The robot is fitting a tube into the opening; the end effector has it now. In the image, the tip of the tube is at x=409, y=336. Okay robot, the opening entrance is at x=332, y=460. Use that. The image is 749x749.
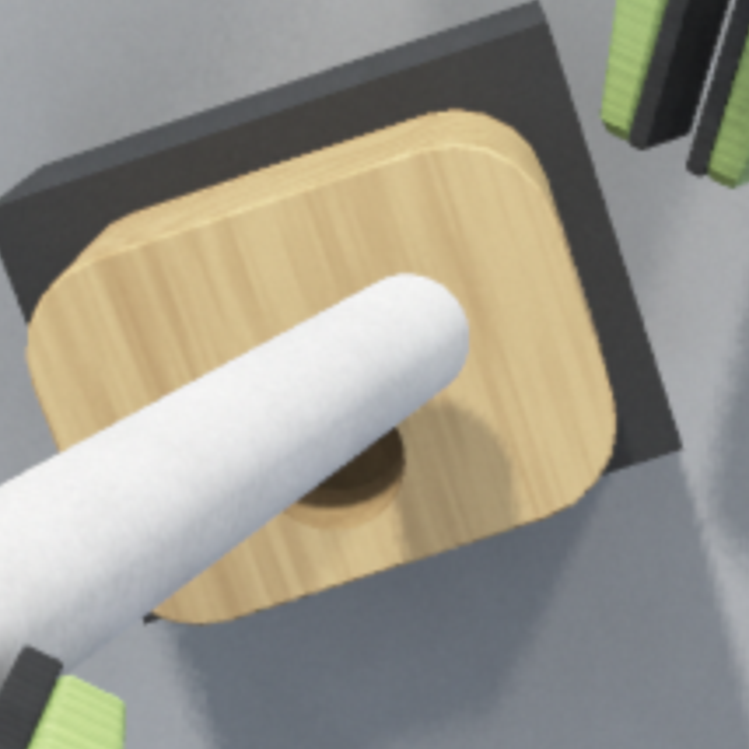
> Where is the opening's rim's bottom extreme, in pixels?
x=334, y=530
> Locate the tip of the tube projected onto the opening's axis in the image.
x=327, y=482
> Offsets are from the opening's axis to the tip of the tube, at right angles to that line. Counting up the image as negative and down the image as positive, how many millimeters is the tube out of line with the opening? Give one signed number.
-15 mm
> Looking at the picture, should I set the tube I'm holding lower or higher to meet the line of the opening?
lower
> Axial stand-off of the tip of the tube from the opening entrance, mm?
Can't tell exactly from nearly end-on: about 6 to 35 mm. A side view would settle it.
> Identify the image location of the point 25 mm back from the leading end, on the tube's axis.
x=342, y=380
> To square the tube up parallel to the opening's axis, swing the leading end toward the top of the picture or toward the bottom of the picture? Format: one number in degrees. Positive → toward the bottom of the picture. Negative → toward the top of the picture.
-1
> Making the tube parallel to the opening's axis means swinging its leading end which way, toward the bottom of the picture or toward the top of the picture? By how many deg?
1° up
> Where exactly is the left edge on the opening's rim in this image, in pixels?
x=259, y=460
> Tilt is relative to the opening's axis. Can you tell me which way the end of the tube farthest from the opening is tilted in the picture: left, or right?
Left
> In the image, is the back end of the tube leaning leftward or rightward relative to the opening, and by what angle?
Leftward, 13°
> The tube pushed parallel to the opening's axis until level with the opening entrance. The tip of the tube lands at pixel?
x=411, y=318
